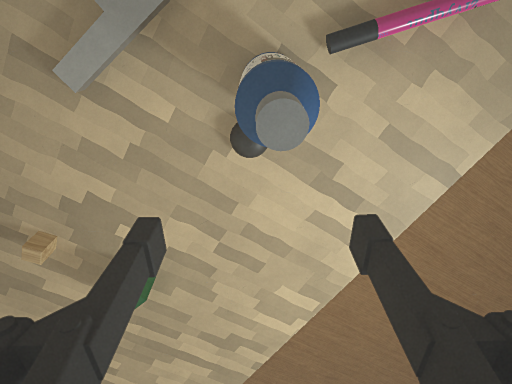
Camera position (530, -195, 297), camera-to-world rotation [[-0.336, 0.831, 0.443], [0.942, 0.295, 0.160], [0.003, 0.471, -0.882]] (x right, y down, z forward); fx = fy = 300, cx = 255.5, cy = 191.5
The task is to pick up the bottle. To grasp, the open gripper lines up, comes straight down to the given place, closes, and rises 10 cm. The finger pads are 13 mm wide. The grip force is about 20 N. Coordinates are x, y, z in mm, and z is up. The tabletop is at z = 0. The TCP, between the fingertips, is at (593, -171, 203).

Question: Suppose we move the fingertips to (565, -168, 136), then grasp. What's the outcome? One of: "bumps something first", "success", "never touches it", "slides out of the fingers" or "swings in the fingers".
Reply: success
